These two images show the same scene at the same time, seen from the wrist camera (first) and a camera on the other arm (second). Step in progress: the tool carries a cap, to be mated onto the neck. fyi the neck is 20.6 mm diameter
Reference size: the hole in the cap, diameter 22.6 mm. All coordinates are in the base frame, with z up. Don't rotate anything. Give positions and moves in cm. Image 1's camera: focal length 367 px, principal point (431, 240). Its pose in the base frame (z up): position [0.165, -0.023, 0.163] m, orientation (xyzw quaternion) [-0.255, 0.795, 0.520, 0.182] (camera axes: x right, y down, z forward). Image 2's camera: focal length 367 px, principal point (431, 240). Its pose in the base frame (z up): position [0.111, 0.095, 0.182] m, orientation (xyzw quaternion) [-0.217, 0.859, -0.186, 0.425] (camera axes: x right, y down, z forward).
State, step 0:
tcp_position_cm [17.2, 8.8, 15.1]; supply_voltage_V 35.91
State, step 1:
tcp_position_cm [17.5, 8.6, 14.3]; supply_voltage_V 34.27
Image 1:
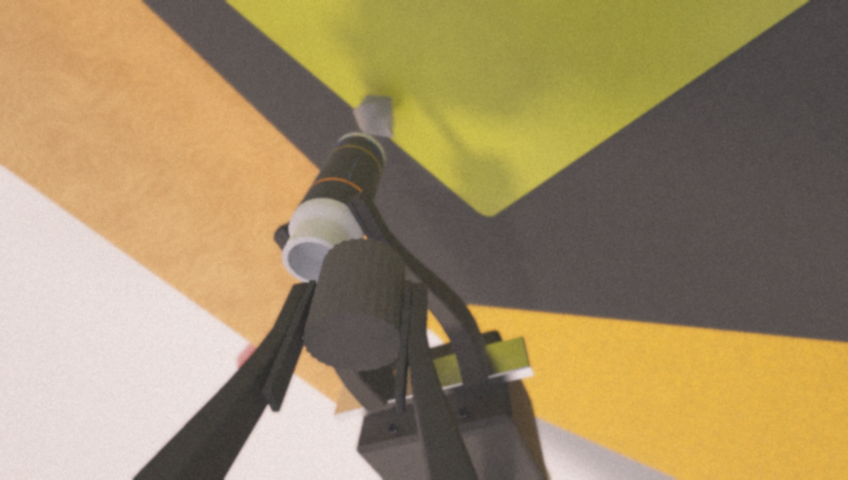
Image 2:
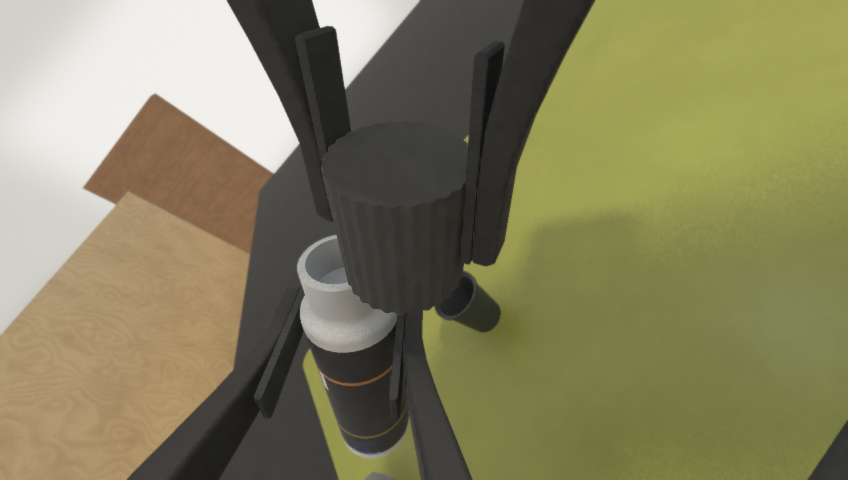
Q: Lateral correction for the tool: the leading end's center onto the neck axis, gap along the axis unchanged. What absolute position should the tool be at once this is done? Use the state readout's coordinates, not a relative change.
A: [18.9, 9.1, 15.3]
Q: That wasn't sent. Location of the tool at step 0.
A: [17.2, 8.8, 15.1]
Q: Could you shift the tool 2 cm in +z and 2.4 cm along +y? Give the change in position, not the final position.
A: [0.0, 2.4, 2.0]
